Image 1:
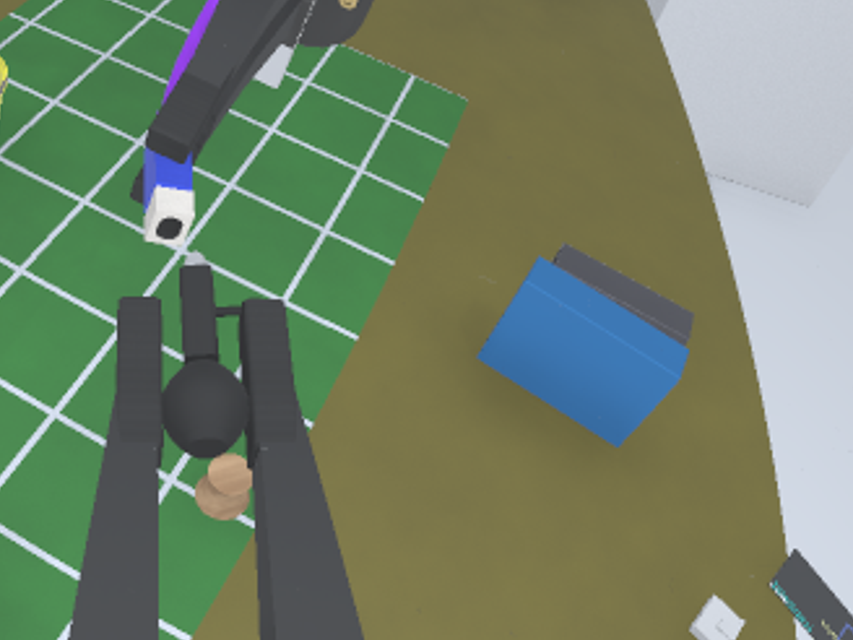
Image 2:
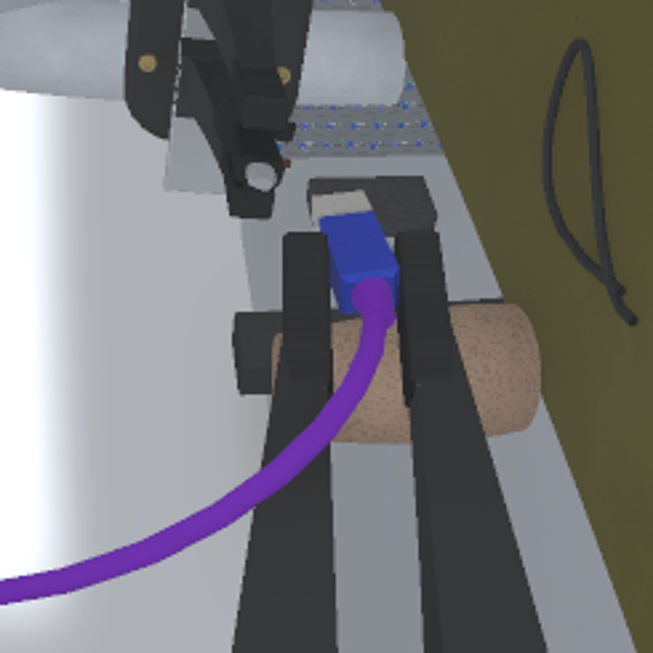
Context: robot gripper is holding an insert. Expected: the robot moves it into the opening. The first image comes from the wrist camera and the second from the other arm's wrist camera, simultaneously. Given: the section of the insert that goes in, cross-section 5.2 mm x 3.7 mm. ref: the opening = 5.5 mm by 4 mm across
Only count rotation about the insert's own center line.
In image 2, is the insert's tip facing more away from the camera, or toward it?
Toward
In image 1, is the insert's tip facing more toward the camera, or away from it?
Away
